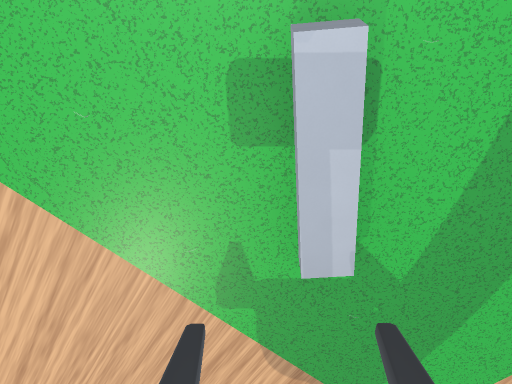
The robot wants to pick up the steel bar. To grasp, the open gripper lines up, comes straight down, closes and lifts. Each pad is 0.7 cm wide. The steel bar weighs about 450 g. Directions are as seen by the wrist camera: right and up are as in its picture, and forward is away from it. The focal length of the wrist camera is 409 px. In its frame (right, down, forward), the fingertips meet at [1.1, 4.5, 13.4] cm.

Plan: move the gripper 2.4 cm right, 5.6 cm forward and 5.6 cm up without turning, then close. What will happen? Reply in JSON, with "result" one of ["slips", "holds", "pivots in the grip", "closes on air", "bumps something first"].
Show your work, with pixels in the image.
Open fingertips: [272, 169] and [392, 168]
Their height above the table: 1.0 cm
Way in: clear.
The fingers overlap it by 0.7 cm from their tips.
Width at the pads: 2.8 cm
Once gripped, the pads press on it head-on.
Weight: about 450 g
Center of mass: [326, 166], 0.1 cm horizontally from the middle of where it's gripped
The pads can hold that.
Answer: {"result": "holds"}
